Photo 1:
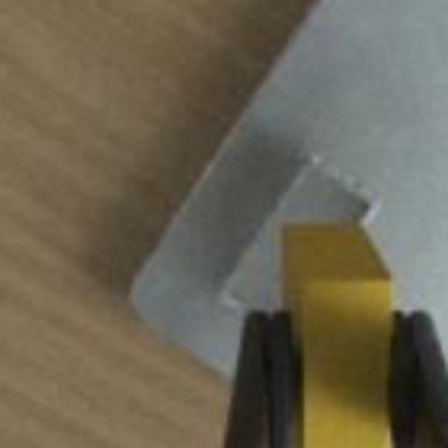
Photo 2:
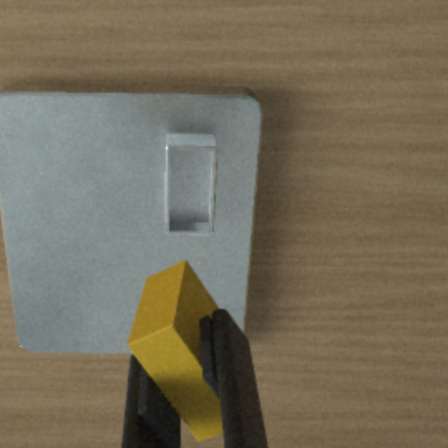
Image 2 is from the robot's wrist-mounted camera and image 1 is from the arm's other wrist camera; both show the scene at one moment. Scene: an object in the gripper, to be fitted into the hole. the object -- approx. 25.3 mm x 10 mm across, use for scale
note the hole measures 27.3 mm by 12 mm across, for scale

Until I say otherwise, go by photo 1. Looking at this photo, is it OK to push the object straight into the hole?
No. Tilt the object's rear end 3 deg left and 8 deg up in the image, pivoting on its leading end. Twist it 33 deg clockwise, as seen from its rear end. Then push it straight in.

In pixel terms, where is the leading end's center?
(320, 316)

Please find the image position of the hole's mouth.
(298, 252)

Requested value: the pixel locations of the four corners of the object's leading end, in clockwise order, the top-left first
(282, 223), (360, 221), (356, 405), (281, 409)

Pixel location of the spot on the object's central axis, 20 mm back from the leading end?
(343, 380)

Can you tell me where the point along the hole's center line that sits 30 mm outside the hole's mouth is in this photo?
(310, 286)

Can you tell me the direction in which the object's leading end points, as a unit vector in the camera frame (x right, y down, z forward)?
[-0.13, -0.22, 0.97]

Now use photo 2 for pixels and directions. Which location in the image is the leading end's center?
(197, 312)

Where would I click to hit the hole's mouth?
(190, 192)

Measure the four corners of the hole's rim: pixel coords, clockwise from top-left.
(170, 150), (213, 150), (209, 231), (169, 231)

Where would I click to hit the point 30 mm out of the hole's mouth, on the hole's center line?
(193, 255)

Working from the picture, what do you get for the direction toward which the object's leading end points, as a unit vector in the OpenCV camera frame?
[0.13, -0.35, 0.93]

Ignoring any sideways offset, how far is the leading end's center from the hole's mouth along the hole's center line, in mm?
50 mm

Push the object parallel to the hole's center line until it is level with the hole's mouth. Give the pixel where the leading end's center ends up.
(191, 192)

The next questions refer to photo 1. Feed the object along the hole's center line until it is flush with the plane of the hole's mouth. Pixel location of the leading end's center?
(297, 251)

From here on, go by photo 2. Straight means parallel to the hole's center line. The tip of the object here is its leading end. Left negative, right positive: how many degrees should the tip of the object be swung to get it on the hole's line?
-7°

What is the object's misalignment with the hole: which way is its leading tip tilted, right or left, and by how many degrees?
Right, 7 degrees
